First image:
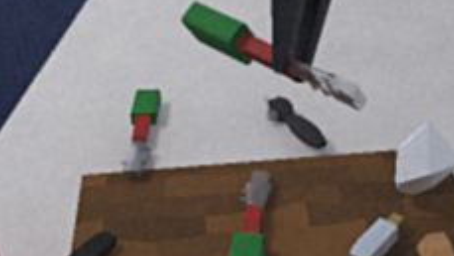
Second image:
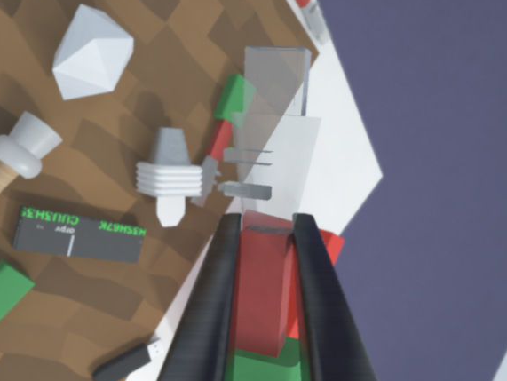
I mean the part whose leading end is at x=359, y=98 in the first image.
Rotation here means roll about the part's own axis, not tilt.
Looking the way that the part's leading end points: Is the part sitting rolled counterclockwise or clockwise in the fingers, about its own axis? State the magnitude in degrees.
Counterclockwise, 17°
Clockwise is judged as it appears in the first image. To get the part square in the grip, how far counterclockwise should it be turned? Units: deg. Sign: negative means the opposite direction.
17
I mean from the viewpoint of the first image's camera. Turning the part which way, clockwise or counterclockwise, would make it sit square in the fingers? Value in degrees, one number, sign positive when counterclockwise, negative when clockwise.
17
